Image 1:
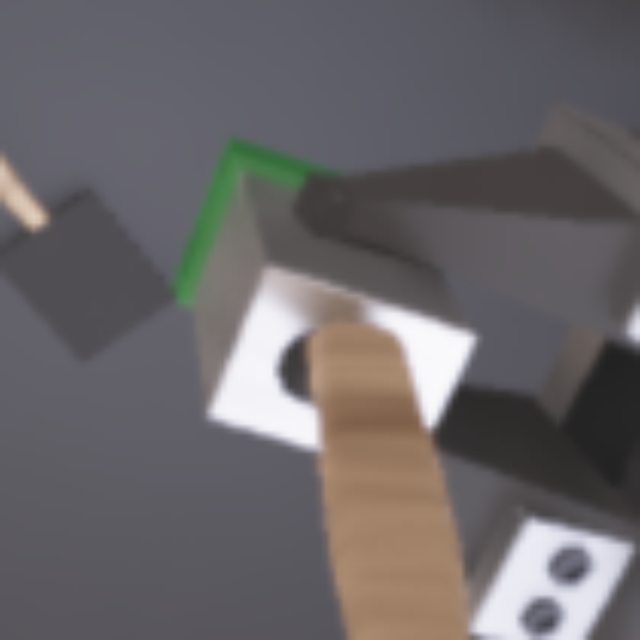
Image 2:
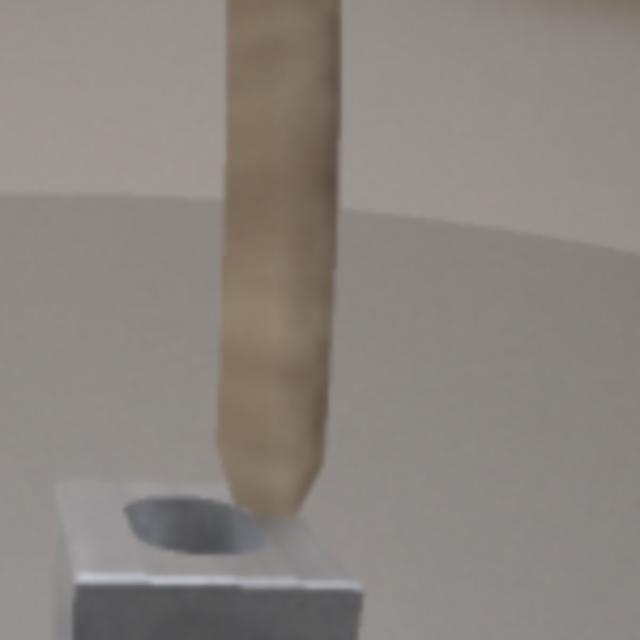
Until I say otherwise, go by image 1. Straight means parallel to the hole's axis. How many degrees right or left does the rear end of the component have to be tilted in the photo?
3° right.
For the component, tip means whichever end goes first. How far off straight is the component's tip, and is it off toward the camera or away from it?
3°, away from the camera
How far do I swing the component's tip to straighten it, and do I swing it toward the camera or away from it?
3°, toward the camera
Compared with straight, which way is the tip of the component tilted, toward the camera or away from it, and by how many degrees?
Away from the camera, 3°
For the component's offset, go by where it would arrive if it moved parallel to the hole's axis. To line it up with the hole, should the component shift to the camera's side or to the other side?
the other side
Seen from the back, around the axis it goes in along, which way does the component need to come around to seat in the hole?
Clockwise
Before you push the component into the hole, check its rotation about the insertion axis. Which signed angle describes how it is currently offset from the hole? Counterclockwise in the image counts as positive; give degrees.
+19°
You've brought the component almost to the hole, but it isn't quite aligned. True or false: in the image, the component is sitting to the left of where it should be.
False
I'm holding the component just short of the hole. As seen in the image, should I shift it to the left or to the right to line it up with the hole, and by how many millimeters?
To the left, 2.7 mm
